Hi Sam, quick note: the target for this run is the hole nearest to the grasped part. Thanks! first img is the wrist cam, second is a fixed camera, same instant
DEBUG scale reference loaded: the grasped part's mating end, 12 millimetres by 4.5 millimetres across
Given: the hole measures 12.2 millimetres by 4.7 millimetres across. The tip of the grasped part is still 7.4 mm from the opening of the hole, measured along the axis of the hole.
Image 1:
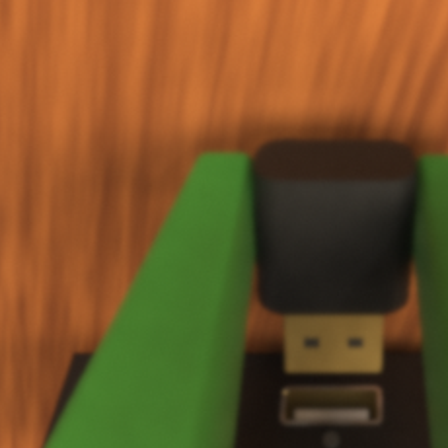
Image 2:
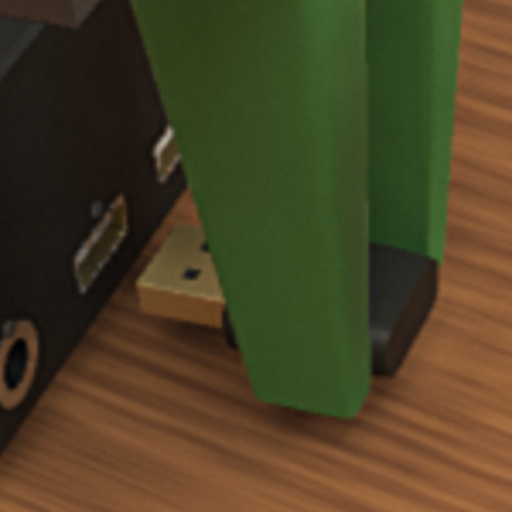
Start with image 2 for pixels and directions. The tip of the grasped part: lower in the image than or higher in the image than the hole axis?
lower
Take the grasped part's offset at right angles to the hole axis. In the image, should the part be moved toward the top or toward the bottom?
Top
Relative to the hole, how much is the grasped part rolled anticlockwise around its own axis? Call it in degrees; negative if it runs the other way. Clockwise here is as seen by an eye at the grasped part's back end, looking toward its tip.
0
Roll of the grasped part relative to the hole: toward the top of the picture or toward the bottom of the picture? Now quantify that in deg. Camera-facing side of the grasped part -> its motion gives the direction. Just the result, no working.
0°
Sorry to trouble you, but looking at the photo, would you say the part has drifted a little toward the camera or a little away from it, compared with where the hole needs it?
away
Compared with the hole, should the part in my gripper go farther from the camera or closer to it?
It should go closer to the camera.
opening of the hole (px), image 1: (331, 405)
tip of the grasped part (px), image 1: (333, 358)
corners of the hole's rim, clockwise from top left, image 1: (286, 389), (377, 389), (378, 420), (283, 421)
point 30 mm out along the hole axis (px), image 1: (332, 236)
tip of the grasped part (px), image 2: (158, 266)
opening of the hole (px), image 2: (101, 244)
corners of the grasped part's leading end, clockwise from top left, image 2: (177, 221), (181, 250), (139, 312), (135, 283)
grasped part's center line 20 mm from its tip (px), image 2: (314, 297)
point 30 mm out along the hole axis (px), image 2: (334, 290)
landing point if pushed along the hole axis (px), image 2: (102, 255)
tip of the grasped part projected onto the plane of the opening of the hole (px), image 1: (333, 395)
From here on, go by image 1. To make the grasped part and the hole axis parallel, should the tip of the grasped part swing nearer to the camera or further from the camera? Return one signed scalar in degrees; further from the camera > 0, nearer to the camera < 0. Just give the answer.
0
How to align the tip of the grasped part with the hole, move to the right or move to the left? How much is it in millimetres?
0.2 mm left
